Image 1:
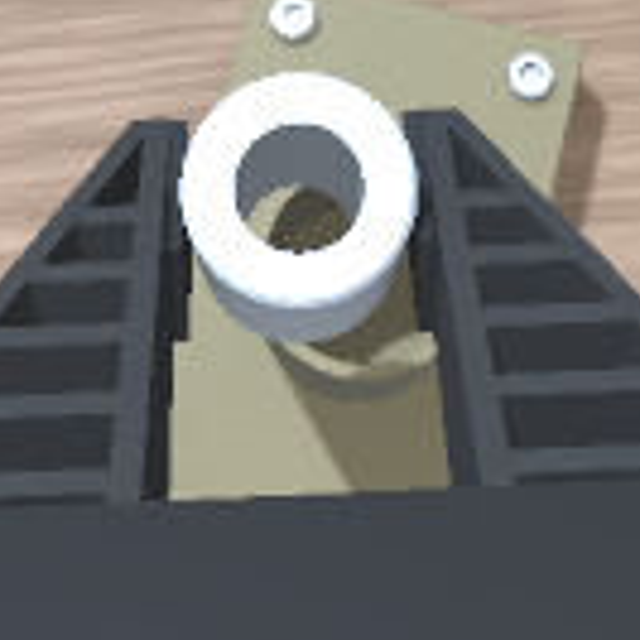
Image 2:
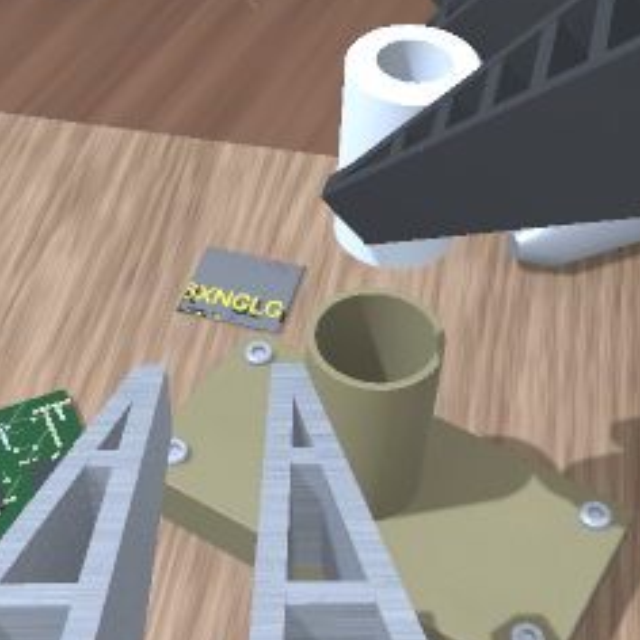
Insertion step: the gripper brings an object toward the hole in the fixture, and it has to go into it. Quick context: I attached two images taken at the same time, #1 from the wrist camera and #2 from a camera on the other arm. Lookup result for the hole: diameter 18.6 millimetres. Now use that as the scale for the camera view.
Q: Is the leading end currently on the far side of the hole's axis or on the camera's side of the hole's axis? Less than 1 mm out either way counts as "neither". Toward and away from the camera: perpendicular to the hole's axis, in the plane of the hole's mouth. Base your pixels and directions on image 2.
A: camera's side
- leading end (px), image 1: [298, 241]
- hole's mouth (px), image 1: [364, 262]
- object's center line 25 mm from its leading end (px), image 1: [299, 189]
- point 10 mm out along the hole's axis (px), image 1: [367, 248]
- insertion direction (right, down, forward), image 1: [-0.01, 0.28, 0.96]
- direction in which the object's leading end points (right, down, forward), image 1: [-0.02, 0.28, 0.96]
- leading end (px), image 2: [394, 227]
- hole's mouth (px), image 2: [375, 336]
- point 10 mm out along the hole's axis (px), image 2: [381, 290]
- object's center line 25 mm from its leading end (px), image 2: [413, 66]
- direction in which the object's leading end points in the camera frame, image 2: [-0.02, 0.67, 0.74]
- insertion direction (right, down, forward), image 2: [-0.01, 0.67, 0.75]
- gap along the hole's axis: 28 mm
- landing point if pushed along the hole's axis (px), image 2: [377, 368]
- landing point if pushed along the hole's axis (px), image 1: [299, 283]
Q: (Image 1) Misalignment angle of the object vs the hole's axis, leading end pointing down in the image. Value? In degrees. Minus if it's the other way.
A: 0
